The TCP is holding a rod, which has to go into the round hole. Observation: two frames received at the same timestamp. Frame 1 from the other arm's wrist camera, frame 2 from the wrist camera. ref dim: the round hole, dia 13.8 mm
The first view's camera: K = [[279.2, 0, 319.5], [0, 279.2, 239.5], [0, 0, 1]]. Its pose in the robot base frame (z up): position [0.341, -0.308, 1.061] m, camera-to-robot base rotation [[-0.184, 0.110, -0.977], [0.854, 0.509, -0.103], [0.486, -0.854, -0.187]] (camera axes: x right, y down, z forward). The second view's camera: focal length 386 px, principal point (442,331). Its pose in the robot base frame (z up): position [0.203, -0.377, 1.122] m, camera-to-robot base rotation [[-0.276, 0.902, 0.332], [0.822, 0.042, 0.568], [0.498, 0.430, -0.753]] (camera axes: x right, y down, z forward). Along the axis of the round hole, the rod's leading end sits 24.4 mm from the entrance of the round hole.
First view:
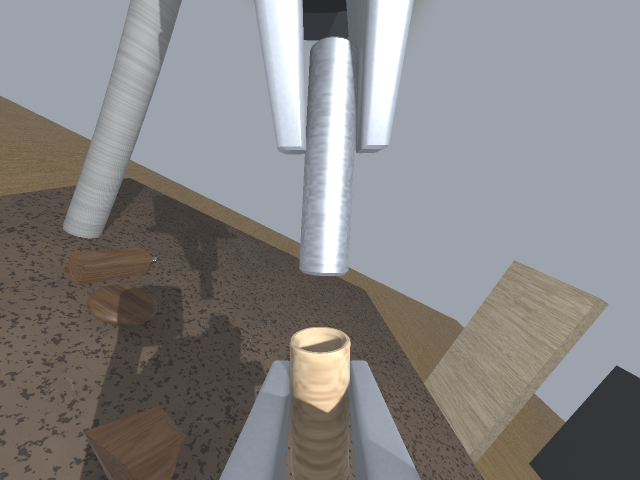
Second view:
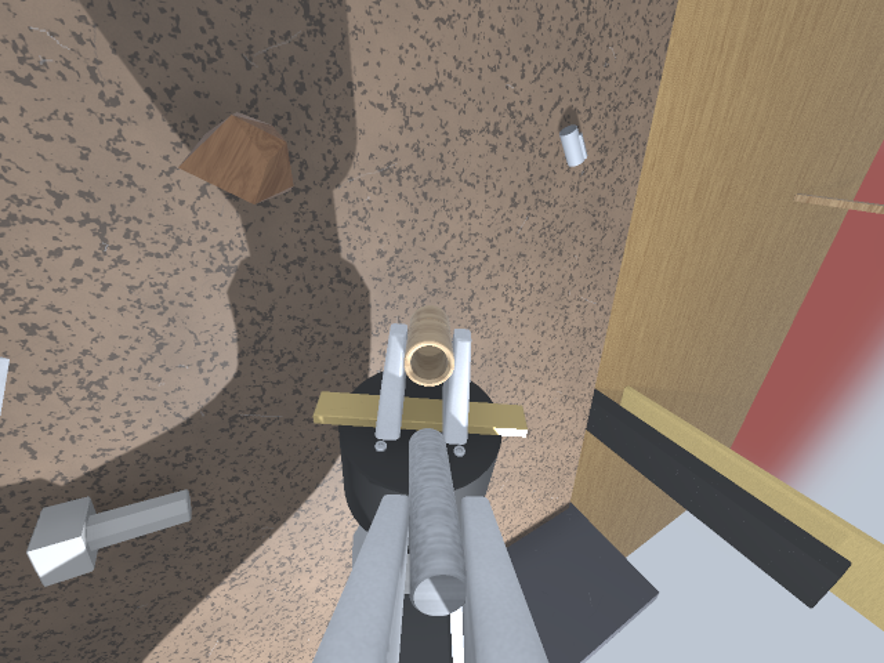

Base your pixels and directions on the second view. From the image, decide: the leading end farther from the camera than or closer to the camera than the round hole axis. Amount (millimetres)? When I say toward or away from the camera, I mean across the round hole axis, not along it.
16 mm farther
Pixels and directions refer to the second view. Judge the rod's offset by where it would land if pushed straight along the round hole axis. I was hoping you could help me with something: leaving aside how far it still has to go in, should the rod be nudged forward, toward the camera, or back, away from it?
forward
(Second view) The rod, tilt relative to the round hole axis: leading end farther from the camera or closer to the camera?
Farther
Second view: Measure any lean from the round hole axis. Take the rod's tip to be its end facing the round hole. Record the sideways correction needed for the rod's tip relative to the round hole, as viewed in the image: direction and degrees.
Right, 3°
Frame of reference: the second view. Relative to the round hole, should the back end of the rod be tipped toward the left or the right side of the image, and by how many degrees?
Toward the left side, 3 degrees
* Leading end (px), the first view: (323,272)
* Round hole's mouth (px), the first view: (319,338)
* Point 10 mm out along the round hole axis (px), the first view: (319,307)
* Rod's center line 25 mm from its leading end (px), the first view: (328,167)
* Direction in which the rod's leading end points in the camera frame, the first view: [-0.05, 1.00, 0.03]
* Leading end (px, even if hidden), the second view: (427,443)
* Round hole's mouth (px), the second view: (429,364)
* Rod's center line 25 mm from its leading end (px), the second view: (431,497)
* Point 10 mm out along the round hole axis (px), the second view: (429,376)
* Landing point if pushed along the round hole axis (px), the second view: (427,403)
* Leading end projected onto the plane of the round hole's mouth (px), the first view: (323,369)
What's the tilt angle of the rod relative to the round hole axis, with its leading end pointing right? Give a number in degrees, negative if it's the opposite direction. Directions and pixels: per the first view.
-3
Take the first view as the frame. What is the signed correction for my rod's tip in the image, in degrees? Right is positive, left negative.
3°
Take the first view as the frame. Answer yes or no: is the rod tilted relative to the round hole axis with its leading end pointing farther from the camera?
No
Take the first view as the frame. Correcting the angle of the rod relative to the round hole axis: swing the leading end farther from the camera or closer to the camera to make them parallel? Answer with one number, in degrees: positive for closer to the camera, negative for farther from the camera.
-5
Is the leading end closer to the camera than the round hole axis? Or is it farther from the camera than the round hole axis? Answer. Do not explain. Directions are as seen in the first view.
Closer
